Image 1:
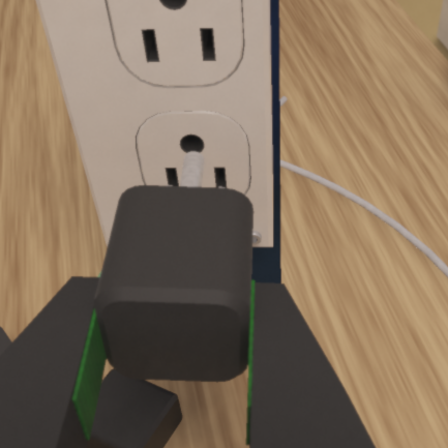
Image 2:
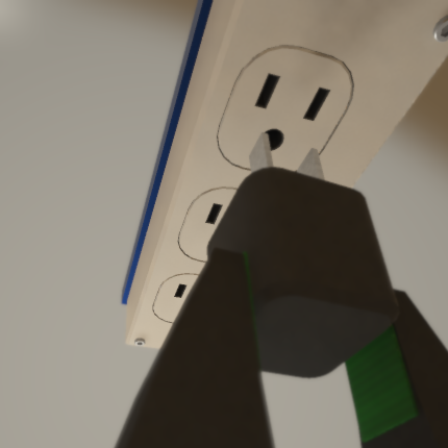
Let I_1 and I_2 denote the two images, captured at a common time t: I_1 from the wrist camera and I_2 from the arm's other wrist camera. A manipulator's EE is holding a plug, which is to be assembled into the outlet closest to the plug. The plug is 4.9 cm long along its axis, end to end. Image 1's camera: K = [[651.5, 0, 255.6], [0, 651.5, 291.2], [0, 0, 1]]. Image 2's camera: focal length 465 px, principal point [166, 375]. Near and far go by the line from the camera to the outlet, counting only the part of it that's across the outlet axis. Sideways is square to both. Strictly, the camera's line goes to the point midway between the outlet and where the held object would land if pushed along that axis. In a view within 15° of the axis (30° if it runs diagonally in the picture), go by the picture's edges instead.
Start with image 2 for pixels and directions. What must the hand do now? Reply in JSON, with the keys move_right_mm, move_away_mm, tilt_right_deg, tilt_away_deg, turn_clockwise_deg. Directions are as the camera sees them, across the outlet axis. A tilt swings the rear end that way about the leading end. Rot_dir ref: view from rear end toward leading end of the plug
{"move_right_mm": 4.6, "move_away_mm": -3.3, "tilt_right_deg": 0, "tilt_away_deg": 0, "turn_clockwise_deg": -4}
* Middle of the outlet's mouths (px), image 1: [194, 163]
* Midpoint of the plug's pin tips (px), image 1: [195, 178]
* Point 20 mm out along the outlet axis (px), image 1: [187, 215]
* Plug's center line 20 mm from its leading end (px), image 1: [187, 237]
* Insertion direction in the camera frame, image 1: [0.02, -0.75, 0.66]
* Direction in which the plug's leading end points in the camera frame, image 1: [0.02, -0.75, 0.66]
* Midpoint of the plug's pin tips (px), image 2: [271, 170]
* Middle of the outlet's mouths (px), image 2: [282, 118]
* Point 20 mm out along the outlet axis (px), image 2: [293, 173]
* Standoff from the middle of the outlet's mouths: 13 mm
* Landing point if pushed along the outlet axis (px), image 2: [265, 136]
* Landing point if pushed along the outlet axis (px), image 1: [199, 146]
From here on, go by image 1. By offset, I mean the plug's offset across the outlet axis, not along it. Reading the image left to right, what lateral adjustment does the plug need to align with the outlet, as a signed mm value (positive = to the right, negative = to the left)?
-1 mm
